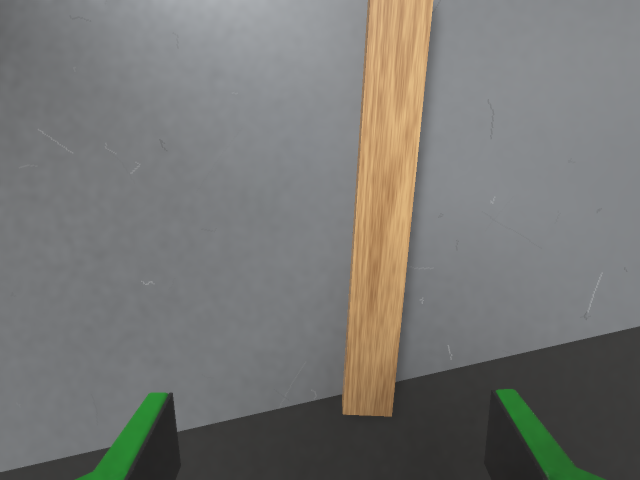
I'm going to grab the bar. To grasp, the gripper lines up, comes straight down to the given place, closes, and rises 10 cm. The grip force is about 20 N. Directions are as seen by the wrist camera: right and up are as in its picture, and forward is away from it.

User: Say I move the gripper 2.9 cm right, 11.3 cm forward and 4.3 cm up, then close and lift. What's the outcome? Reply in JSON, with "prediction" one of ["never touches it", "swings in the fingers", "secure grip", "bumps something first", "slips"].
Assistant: {"prediction": "secure grip"}
